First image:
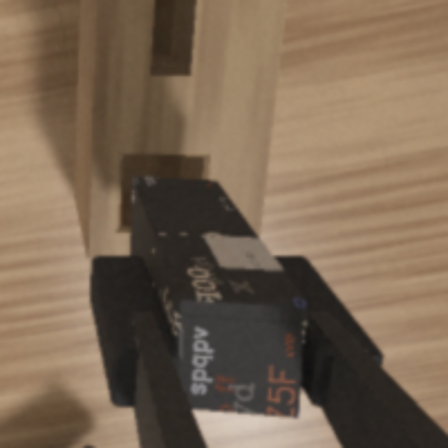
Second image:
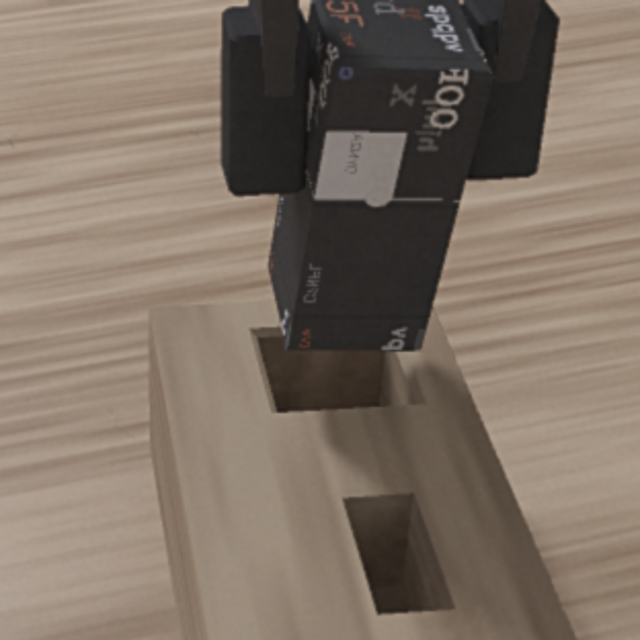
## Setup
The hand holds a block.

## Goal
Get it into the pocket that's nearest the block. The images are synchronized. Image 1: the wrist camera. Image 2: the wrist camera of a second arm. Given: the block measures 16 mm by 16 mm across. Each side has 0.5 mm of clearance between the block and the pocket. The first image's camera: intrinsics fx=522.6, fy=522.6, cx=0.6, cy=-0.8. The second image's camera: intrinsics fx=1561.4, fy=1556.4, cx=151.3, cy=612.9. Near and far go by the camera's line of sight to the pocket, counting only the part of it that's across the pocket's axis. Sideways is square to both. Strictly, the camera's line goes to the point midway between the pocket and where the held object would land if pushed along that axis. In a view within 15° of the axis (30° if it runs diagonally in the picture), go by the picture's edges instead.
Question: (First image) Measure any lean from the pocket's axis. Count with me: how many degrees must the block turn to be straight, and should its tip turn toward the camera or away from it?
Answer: 8 degrees, toward the camera.
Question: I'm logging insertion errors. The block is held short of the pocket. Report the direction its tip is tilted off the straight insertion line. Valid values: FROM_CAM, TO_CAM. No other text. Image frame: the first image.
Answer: FROM_CAM
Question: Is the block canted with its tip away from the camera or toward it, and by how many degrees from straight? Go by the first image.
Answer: Tip away from the camera, 8°
